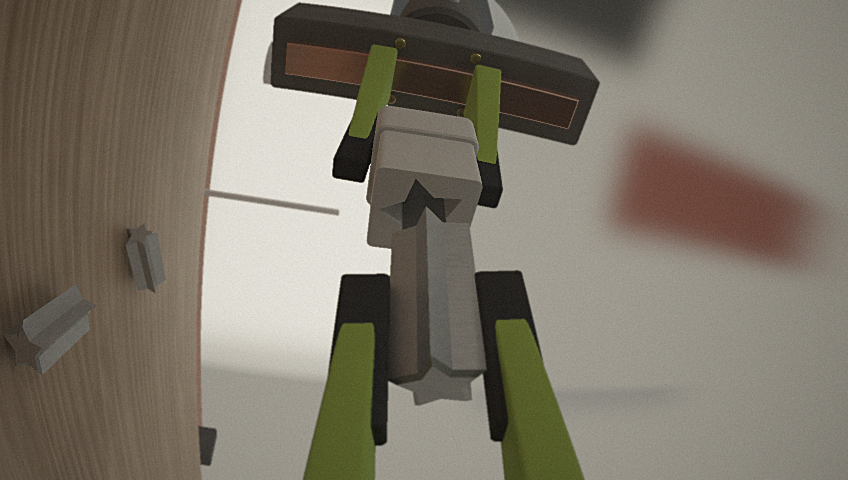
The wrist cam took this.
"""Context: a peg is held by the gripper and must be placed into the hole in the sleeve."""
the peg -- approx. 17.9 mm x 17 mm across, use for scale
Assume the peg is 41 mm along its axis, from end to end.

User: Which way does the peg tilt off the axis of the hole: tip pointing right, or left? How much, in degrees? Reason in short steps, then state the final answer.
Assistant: Tip at [432, 234]
30 mm back along its center line: [436, 339]
If it were straight, that would be at [437, 336]
The difference has a component of 1.6 px left
At about 5.3 px/mm, that's 1.6 / 5.3 = 0.3 mm
Its rear end leans asin(0.3 / 30) = 1° that way, so its tip points right
So: 1° right
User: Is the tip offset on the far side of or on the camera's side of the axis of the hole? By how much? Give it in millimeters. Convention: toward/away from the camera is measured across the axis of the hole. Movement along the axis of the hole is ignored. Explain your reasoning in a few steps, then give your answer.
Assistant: Tip at [432, 234], hole at [422, 215]
Gap along the axis ≈ 9.6 mm
Pushed straight in, it lands at [430, 210]
Its miss has a component of 4.7 px towards the camera
Scale that way ≈ 3.19 px/mm
Offset = 4.7 / 3.19 = 1.5 mm
So: 1.5 mm to the camera's side
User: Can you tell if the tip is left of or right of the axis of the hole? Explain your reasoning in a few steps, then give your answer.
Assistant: Tip at [432, 234], hole at [422, 215]
Gap along the axis ≈ 9.6 mm
Pushed straight in, it lands at [430, 210]
Its miss has a component of 8.8 px right
Scale that way ≈ 3.99 px/mm
Offset = 8.8 / 3.99 = 2.2 mm
So: right
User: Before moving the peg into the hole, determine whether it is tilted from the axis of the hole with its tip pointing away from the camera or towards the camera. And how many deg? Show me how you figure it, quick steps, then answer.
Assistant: If it were straight, the peg would be seen about 40° from end-on
It's seen about 42° from end-on
Its rear end leans 42 - 40 = 2° away from the camera, so its tip points towards the camera
So: 2° towards
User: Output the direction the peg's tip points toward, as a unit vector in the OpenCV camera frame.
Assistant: [-0.02, -0.67, 0.74]
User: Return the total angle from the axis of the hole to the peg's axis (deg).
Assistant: 2
